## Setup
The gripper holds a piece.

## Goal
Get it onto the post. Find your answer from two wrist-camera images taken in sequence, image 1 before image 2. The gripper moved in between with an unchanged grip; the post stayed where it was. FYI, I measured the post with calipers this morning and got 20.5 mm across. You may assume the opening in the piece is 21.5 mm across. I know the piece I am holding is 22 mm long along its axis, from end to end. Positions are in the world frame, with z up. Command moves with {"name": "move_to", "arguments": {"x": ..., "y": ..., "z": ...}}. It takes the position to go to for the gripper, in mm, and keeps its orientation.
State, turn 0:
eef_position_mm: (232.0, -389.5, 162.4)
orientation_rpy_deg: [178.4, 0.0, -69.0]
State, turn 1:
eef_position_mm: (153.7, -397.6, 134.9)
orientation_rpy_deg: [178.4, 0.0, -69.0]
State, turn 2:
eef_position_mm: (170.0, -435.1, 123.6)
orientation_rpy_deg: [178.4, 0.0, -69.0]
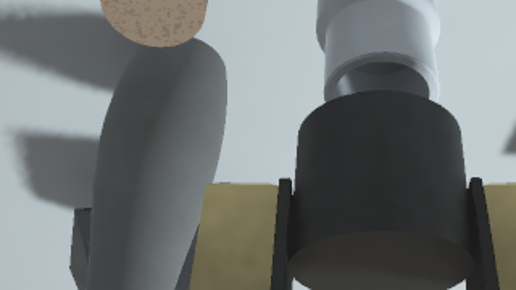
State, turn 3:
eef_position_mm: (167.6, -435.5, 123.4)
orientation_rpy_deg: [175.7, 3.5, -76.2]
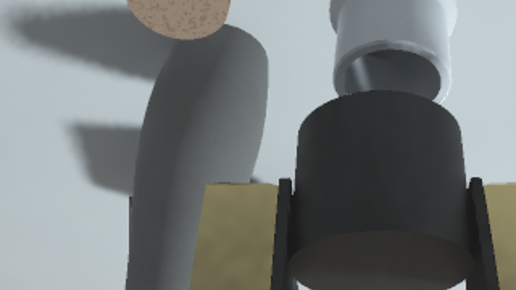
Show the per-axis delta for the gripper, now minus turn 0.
(-64.4, -46.0, -39.0)
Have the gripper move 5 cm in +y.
{"name": "move_to", "arguments": {"x": 167.6, "y": -385.5, "z": 123.4}}
